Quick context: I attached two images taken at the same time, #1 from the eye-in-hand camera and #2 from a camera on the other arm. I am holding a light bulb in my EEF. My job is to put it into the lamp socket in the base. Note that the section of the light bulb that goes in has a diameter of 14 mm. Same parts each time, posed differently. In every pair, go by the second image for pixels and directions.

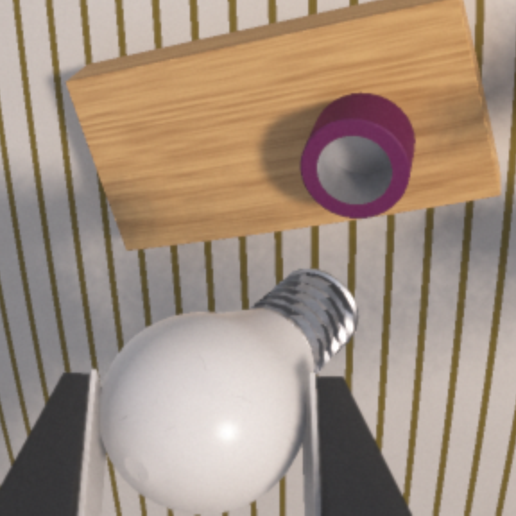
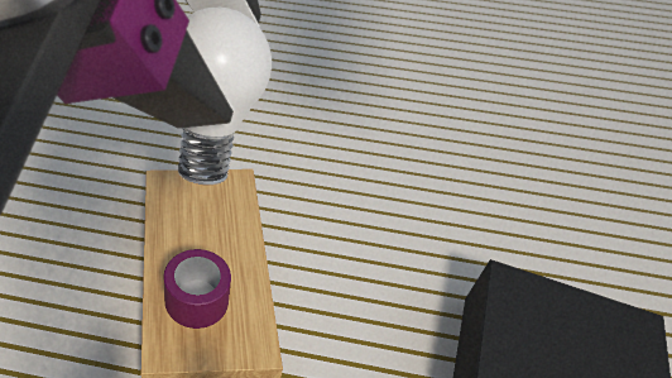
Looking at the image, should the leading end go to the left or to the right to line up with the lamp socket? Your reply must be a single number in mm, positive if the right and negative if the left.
-0.5

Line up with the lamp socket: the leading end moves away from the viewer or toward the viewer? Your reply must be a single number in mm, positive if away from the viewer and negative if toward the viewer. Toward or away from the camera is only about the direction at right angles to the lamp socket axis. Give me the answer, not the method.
2.0

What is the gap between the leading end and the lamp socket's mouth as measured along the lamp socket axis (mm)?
49.8

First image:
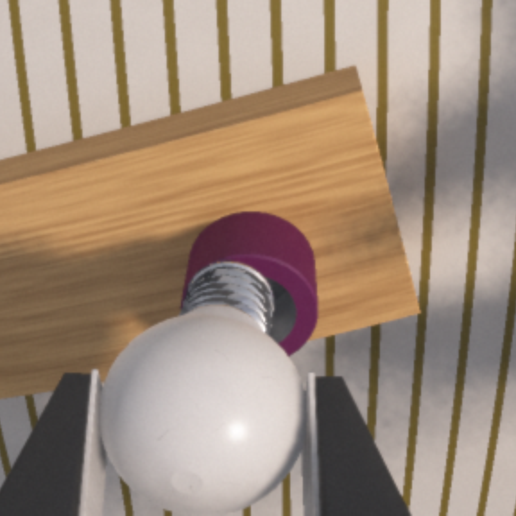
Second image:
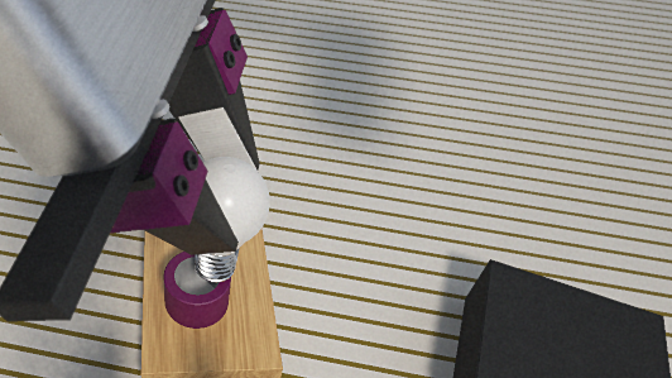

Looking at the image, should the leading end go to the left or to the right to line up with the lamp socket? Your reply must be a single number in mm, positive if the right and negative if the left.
-5.5

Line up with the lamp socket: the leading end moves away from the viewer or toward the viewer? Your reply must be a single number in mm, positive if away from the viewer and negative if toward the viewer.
-1.7

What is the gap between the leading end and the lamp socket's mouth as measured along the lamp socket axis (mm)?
3.0

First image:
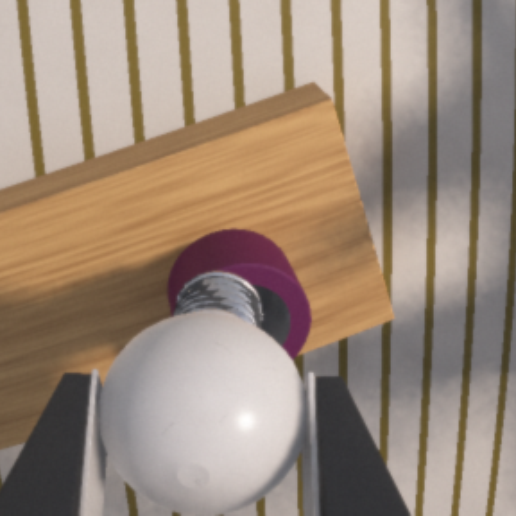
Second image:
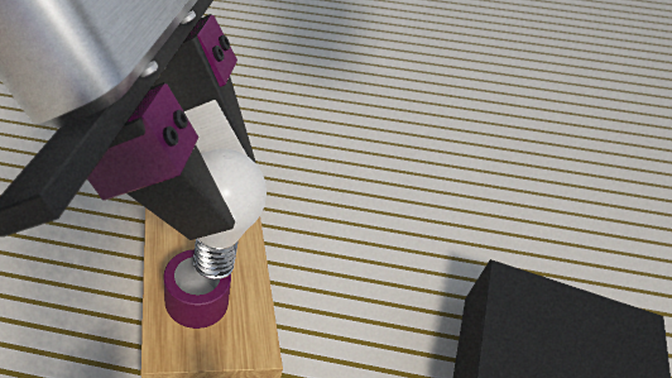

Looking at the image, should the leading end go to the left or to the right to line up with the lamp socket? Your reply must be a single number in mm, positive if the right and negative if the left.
-5.2

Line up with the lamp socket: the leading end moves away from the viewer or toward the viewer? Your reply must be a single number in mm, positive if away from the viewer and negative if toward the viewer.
-3.2

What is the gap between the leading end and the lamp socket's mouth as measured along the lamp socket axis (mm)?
1.4

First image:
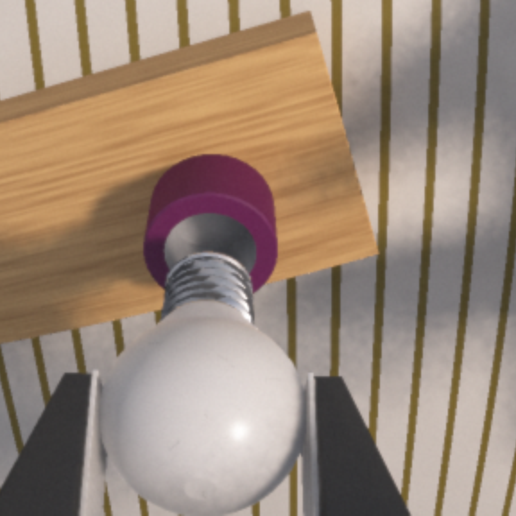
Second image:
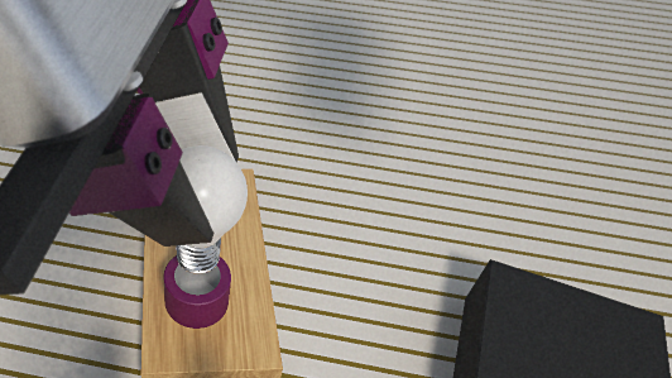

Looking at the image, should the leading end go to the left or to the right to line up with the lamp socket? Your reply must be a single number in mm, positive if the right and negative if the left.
0.0

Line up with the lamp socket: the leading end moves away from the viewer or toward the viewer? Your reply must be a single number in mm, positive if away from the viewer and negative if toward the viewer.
0.0

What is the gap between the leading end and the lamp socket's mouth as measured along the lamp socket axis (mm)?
10.0

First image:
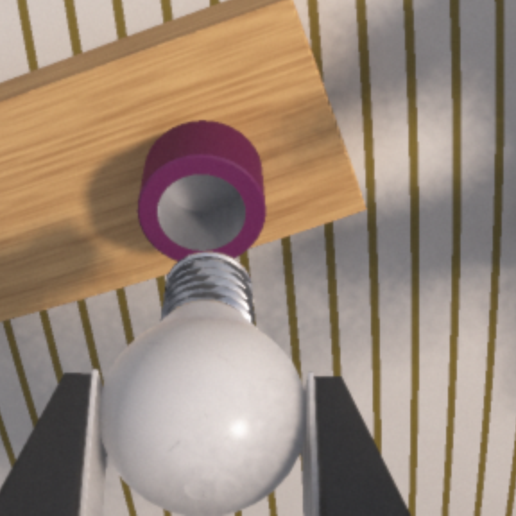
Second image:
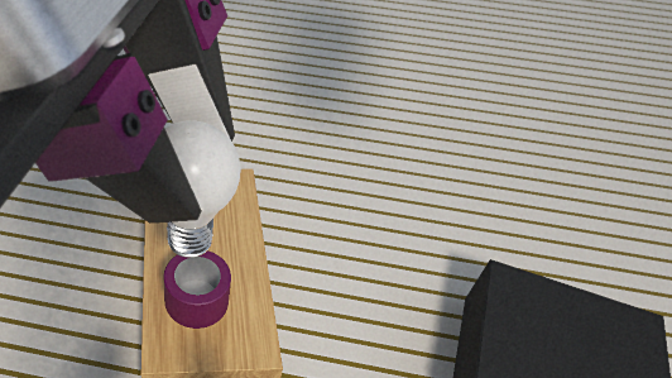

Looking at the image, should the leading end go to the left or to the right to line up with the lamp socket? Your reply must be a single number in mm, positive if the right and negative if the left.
2.7

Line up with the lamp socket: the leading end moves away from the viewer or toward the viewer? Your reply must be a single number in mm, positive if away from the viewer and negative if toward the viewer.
0.7

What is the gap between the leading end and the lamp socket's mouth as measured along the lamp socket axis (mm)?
19.3
